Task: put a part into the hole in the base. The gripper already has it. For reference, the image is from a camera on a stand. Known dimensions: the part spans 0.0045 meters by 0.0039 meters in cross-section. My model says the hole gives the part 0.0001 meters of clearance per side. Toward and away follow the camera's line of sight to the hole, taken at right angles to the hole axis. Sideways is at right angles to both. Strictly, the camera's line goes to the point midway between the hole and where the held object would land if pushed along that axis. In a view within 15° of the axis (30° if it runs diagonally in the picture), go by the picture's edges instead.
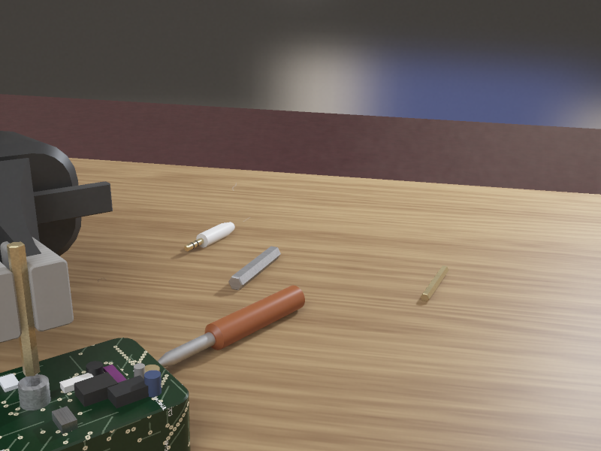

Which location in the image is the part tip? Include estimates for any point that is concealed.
[31, 373]
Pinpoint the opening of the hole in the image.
[33, 382]
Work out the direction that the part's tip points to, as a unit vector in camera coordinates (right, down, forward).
[-0.02, 0.95, 0.31]
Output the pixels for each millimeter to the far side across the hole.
1.9
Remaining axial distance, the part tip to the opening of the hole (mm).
2.3 mm
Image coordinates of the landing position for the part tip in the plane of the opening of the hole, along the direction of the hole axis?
[32, 380]
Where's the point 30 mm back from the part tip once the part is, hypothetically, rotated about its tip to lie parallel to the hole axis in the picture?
[20, 275]
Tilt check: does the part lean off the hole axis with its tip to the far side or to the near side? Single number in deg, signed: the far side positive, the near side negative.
-2
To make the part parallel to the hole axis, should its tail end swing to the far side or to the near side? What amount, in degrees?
near side, 2°
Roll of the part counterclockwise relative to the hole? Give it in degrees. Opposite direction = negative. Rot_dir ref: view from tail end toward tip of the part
0
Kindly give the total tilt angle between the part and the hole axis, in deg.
2°
